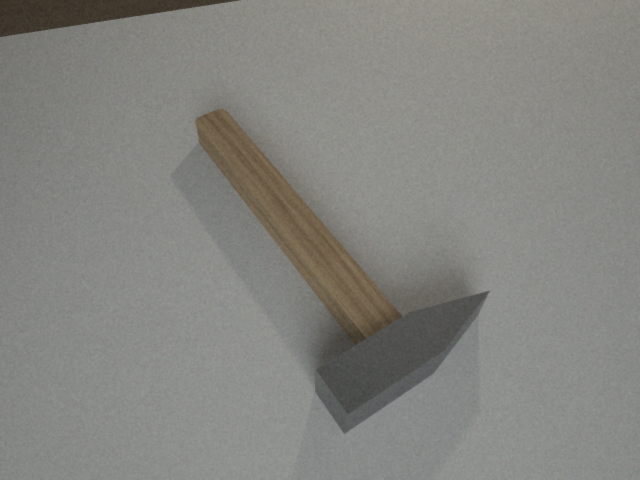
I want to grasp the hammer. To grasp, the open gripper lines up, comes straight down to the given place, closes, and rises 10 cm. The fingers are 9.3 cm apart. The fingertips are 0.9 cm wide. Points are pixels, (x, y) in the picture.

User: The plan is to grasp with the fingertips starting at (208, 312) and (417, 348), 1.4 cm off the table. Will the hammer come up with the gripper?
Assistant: No
